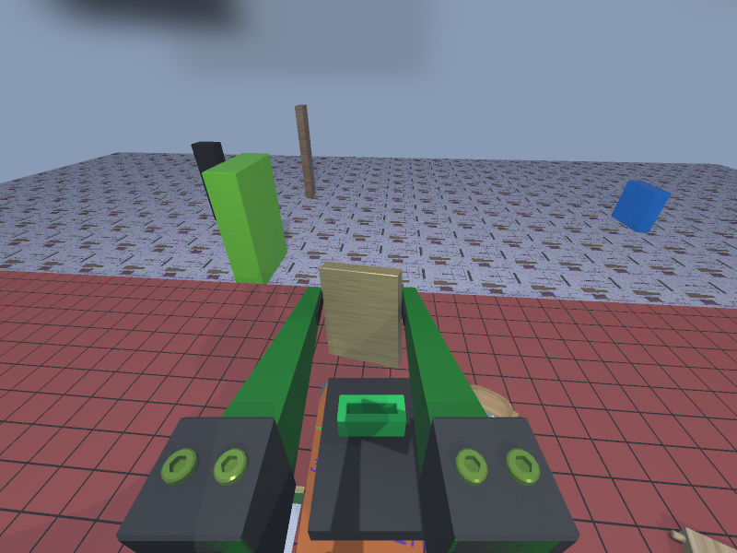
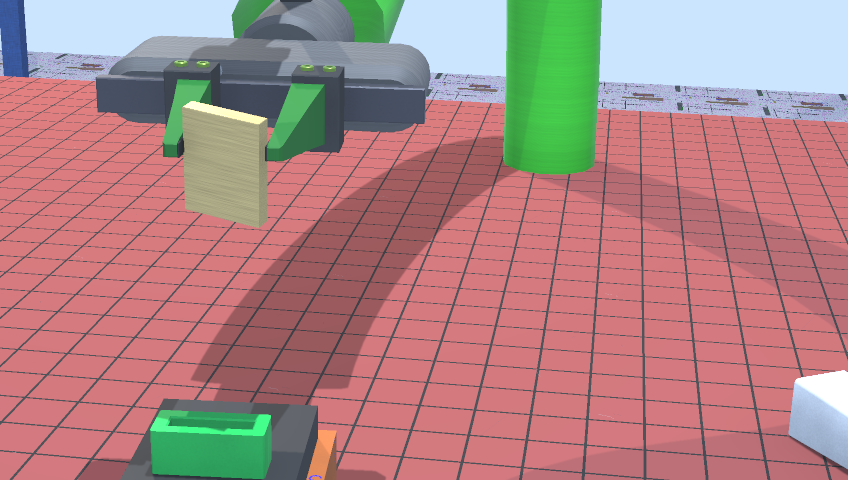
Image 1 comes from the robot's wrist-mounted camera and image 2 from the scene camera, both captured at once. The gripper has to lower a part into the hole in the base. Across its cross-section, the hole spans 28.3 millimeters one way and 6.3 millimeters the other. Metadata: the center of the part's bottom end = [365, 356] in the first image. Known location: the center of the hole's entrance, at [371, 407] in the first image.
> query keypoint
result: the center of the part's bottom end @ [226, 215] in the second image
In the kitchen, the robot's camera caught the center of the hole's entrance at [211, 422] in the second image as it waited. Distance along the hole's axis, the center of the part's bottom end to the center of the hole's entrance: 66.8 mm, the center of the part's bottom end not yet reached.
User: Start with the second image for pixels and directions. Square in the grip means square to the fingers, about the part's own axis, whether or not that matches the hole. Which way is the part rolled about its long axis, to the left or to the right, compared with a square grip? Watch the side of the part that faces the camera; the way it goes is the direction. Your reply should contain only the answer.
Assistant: Left
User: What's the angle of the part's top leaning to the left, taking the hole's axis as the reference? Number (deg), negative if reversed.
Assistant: 0
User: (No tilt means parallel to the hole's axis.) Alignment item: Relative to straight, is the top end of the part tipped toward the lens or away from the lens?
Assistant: The top end is tipped 10° toward the lens.
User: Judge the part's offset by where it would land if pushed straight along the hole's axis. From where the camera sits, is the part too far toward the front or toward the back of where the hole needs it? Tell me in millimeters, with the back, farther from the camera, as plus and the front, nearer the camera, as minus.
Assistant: +18.2 mm
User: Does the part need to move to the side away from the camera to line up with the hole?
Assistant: No
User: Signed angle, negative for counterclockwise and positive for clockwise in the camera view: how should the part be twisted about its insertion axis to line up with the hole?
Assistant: -19°
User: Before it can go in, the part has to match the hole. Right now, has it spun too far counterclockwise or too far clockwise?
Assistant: clockwise
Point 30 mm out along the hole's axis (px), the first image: [371, 374]
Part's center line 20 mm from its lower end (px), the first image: [362, 312]
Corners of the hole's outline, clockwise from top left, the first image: [347, 402], [396, 402], [397, 412], [346, 412]
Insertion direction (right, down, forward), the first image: [0.00, 0.84, 0.55]
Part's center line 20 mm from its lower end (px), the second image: [225, 160]
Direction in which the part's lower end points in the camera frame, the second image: [-0.05, 0.87, 0.48]
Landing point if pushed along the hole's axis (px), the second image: [230, 398]
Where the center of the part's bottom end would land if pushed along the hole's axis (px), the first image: [366, 443]
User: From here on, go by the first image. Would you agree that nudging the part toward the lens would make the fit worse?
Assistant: Yes
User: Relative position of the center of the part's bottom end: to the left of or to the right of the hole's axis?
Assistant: Left
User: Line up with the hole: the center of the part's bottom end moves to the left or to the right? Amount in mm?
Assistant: 3.0 mm right
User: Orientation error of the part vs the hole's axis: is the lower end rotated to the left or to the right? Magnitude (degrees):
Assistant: 2° right
